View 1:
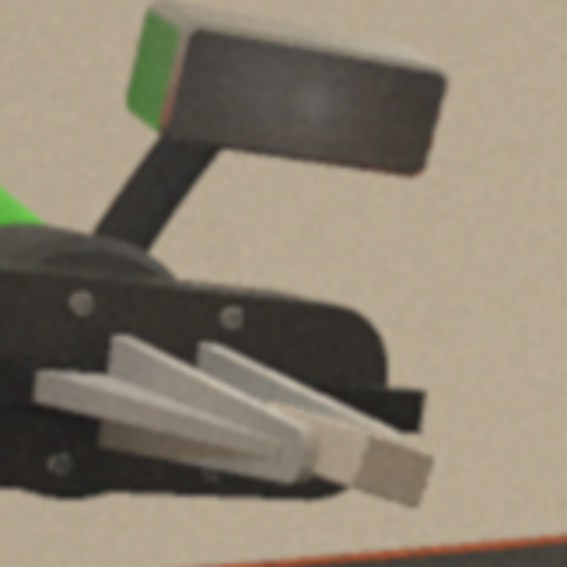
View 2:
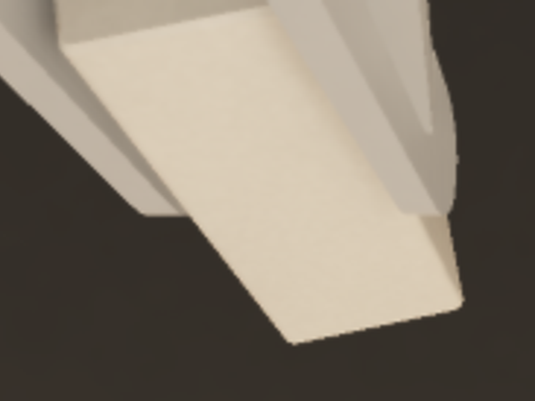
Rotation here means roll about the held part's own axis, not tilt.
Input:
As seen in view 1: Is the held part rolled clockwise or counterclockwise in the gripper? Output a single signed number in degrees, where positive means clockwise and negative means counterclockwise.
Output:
13
